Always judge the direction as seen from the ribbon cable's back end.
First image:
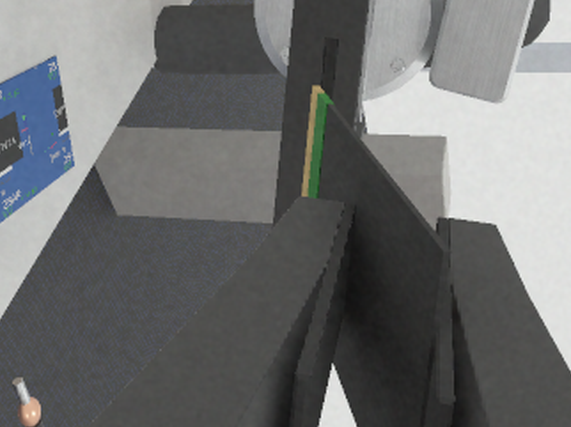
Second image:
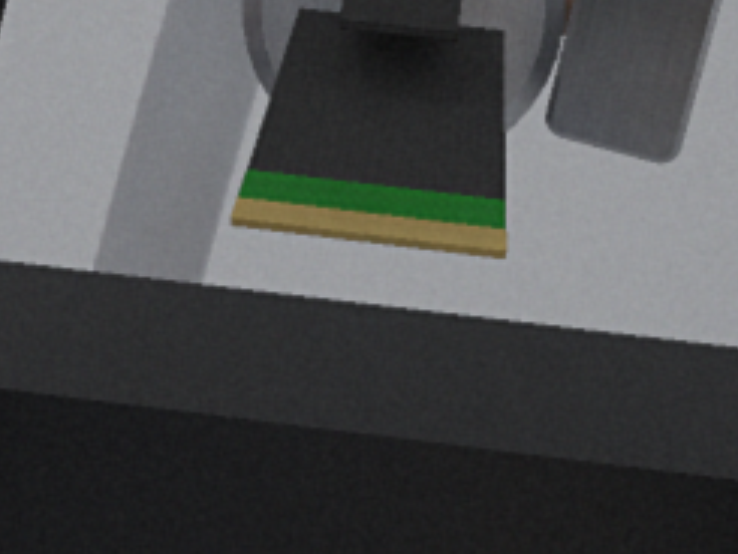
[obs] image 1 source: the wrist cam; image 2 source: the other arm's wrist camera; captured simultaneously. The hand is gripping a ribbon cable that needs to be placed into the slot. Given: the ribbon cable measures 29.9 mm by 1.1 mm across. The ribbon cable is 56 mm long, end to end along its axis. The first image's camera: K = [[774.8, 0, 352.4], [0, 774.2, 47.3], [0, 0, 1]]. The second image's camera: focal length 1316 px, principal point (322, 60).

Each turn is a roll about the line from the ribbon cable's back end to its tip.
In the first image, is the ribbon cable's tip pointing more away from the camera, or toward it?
away
